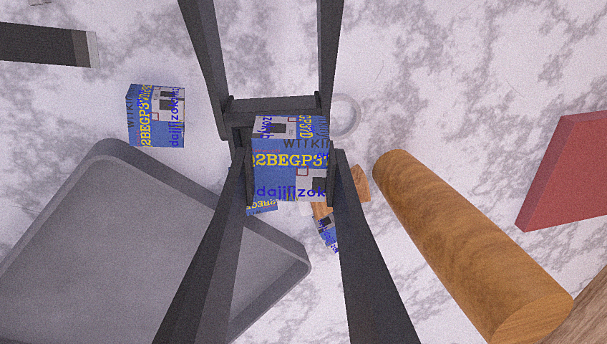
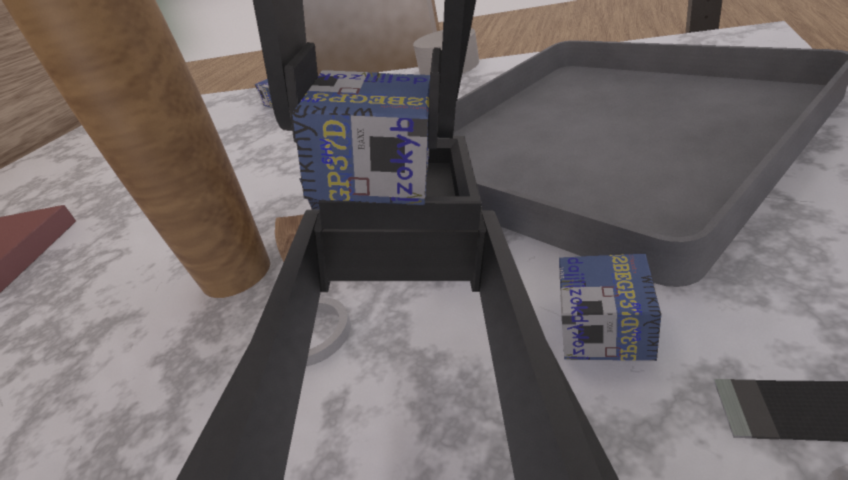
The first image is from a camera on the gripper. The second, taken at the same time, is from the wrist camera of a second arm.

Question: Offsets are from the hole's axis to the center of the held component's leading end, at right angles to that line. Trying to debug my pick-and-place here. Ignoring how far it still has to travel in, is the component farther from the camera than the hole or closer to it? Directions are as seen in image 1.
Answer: Closer
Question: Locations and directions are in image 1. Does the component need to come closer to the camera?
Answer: No.
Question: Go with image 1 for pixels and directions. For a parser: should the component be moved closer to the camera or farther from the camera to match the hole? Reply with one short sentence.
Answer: It should be moved farther from the camera.
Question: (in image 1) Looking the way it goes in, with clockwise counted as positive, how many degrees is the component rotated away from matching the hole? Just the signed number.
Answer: +5
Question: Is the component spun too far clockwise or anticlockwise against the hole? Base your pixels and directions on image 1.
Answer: clockwise
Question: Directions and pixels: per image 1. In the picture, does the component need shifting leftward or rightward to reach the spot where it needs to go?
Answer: It needs shifting leftward.
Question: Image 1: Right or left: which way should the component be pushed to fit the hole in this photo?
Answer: It should be pushed to the left.
